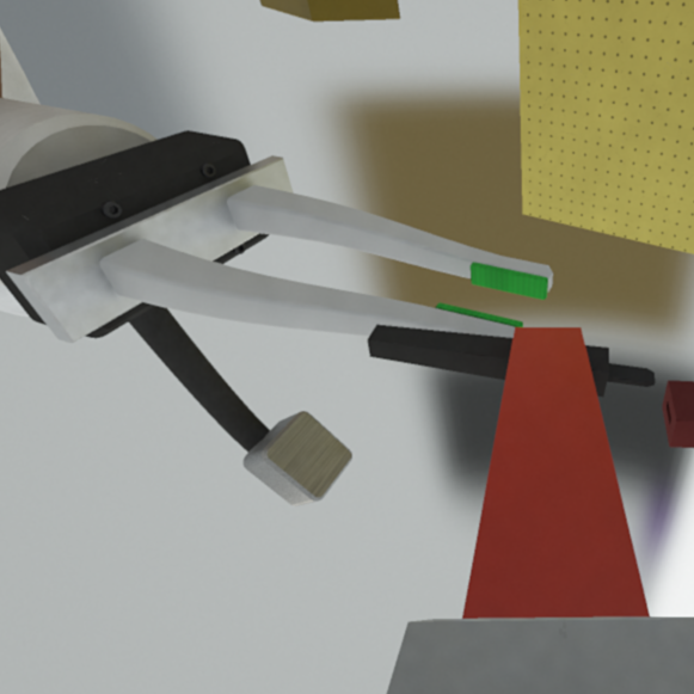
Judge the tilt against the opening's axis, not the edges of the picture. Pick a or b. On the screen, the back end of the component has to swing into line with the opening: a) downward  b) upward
a
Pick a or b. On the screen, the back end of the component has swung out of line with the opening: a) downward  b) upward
b
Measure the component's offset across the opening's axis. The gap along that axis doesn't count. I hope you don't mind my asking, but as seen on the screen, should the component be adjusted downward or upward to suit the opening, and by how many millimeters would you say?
Downward, 7 mm
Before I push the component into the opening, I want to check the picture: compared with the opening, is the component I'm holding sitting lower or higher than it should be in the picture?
higher
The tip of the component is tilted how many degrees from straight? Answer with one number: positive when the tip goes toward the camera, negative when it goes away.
-2°
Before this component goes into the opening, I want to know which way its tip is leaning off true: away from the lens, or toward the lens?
Away from the lens
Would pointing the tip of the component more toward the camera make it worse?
No
